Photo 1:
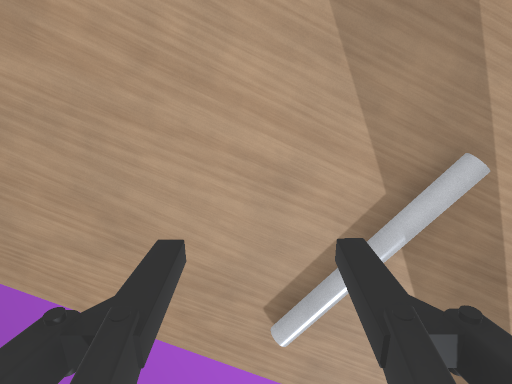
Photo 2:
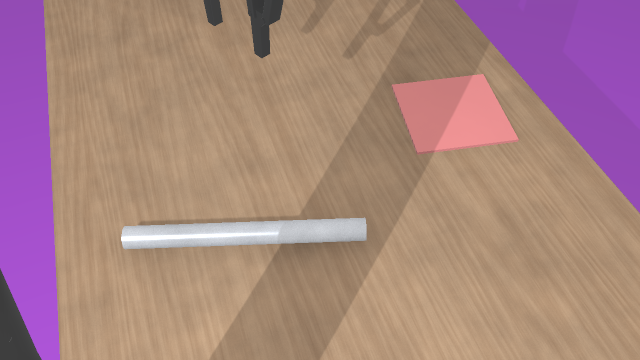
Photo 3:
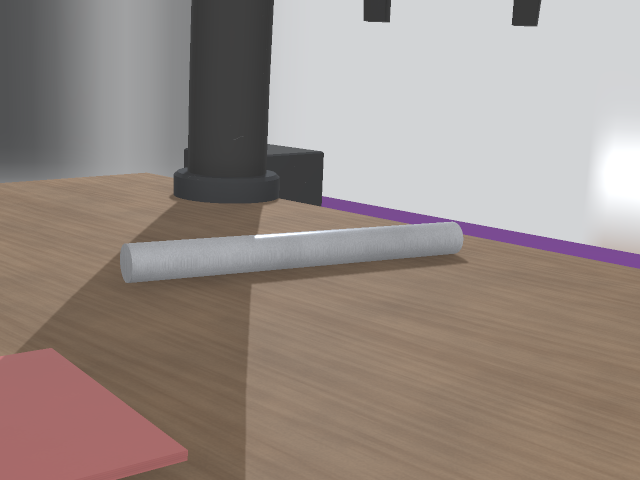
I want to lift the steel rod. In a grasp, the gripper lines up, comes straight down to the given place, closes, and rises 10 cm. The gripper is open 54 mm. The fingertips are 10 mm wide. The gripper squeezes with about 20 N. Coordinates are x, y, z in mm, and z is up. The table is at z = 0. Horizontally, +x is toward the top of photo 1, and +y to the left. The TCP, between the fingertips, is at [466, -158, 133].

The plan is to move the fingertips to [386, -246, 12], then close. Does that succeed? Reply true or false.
false
